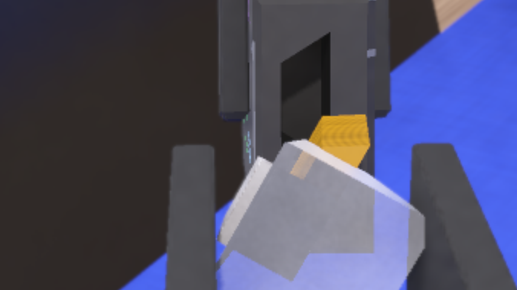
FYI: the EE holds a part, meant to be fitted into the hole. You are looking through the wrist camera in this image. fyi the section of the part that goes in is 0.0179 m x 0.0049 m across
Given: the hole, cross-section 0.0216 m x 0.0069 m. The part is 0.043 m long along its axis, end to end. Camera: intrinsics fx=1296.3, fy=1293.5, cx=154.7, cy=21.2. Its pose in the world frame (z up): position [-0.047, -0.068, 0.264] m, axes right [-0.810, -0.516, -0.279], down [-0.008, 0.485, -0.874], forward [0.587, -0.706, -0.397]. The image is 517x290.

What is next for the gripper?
Tilt the part's tail end 5.2 degrees right, pivoting on its tip. Twist it 28.9 degrees counterclockwise, as seen from its tail end. Shift the part 0.001 m left and 0.006 m toward the top of the picture. Then guide it straight in.
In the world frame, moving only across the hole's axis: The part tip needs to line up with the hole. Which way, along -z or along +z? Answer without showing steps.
+z
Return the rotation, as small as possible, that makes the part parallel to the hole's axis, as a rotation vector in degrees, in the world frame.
[0, -2, 5]
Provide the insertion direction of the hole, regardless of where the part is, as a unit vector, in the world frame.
[0.55, -0.79, -0.28]
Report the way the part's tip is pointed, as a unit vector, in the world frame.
[0.47, -0.83, -0.30]
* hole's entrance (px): [305, 107]
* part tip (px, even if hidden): [317, 160]
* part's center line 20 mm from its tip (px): [316, 201]
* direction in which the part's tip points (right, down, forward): [0.13, -0.14, 0.98]
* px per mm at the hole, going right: 7.1
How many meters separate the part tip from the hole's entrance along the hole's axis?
Can't tell exactly from nearly end-on: about 0.000 to 0.013 m. A look from the side would settle it.
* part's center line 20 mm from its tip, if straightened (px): [331, 202]
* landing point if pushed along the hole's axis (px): [312, 147]
